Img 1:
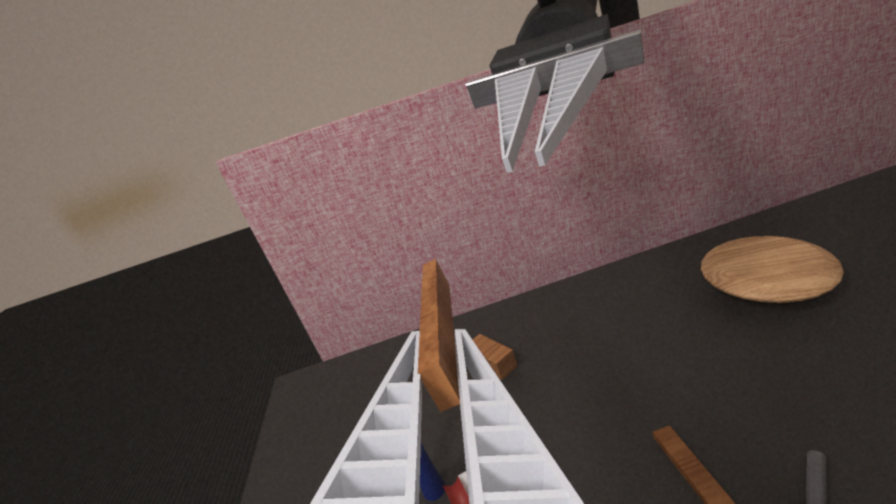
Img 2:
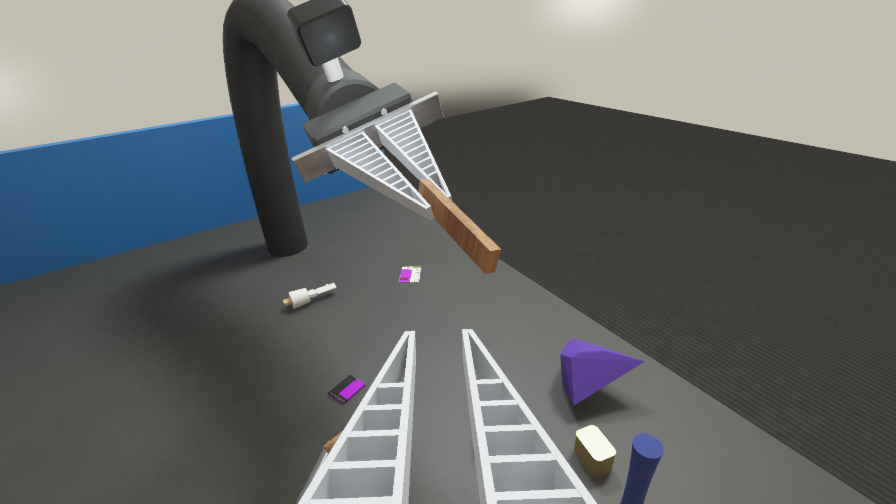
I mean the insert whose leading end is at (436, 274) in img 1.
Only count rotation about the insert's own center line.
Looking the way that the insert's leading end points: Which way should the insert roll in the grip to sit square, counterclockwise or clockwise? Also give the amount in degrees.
24 degrees clockwise

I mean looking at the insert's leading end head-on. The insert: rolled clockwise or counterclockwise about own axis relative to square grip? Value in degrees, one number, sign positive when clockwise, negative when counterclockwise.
24
